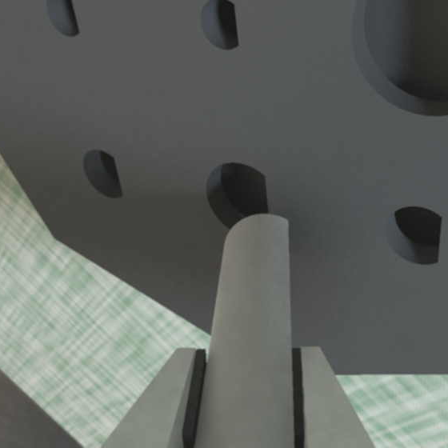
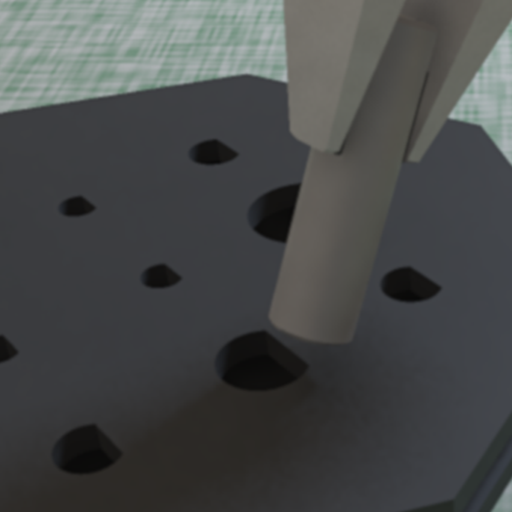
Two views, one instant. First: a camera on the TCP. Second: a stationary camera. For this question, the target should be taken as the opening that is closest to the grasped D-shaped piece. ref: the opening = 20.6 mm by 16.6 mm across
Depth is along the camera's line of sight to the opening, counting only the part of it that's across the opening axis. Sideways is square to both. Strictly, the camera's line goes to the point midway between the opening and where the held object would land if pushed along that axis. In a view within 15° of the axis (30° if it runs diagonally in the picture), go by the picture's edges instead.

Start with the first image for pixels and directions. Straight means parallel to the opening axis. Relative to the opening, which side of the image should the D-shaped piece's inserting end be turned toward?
Right
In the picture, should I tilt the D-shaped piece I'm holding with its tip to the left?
No
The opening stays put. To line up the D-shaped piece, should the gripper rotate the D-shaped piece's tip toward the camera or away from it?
Rotate the tip 20° toward the camera.
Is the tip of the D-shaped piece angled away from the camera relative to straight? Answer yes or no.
yes
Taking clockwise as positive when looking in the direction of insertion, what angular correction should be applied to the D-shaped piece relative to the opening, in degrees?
-2°
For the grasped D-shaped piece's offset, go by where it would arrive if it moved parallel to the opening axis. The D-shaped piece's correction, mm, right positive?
-10.6 mm
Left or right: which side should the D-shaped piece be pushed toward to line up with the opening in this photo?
left
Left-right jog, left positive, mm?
10.6 mm
